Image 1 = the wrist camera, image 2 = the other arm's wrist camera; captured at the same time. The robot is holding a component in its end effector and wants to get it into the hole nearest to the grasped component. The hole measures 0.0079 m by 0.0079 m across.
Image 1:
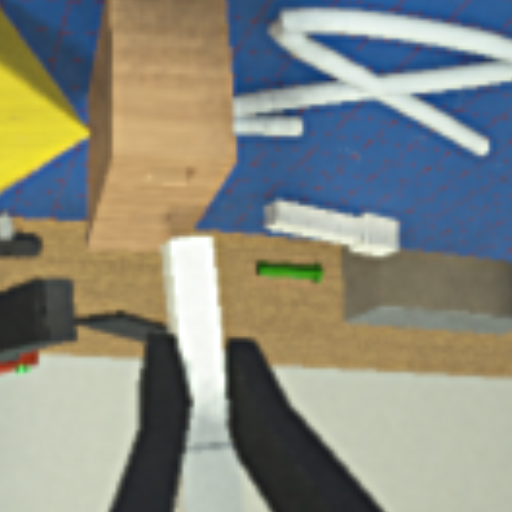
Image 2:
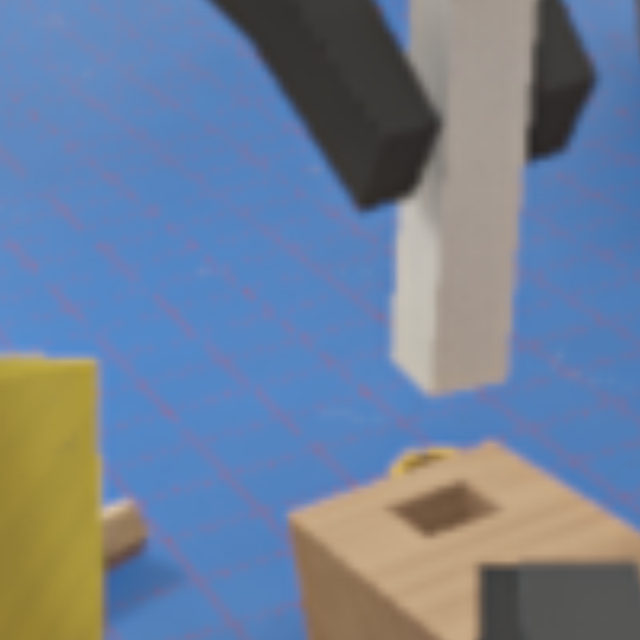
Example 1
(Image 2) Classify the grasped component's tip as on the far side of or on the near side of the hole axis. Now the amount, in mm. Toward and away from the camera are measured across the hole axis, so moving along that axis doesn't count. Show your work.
Image 2: leading end at x=448, y=372, hole at x=445, y=508
Image 1: leading end at x=185, y=240, hole at x=170, y=175
Let g be the gap along the axis, d the offset away from image 2's camera, and s the offset to the right in image 2
s ≈ 1.9 mm
In image 2 it looks 11.9 mm out along the axis: 0.9 g + 0.45 d = 11.9
In image 1 it looks 11.6 mm out along the axis: 0.94 g - 0.28 d + 0.21 s = 11.6
Solving: g = 12.4 mm, d = 1.6 mm
So: 1.6 mm to the far side

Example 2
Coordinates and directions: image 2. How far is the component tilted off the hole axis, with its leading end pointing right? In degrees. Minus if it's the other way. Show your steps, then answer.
Leading end at x=448, y=372
30 mm back along its center line: x=469, y=51
If it were straight, that would be at x=405, y=46
The difference has a component of 62.4 px right
At about 11.97 px/mm, that's 62.4 / 11.97 = 5.2 mm
Its rear end leans asin(5.2 / 30) = 10° that way, so its leading end points left
So: -10

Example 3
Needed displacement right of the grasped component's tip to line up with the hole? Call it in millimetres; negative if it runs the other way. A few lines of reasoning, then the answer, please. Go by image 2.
Leading end at x=448, y=372, hole at x=445, y=508
Gap along the axis ≈ 12.5 mm
Pushed straight in, it lands at x=465, y=497
Its miss has a component of 21.3 px right
Scale that way ≈ 11.08 px/mm
Offset = 21.3 / 11.08 = 1.9 mm
So: -1.9

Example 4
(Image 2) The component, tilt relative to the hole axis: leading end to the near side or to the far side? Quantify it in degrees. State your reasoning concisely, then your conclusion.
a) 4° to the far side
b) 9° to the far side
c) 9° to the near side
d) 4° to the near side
If it were straight, the component would be seen about 67° from end-on
It's seen about 63° from end-on
Its rear end leans 67 - 63 = 4° to the near side, so its leading end points to the far side
So: a
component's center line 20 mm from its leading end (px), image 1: x=196, y=351
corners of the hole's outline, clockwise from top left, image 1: x=152, y=167, x=195, y=169, x=187, y=184, x=146, y=182
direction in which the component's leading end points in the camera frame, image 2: [-0.05, 0.90, 0.42]
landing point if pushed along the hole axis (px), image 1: x=184, y=175

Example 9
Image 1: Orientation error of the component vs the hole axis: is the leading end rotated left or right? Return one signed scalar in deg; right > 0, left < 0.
-5

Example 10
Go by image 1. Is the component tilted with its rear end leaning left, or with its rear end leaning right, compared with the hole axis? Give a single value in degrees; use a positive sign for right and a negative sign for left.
5
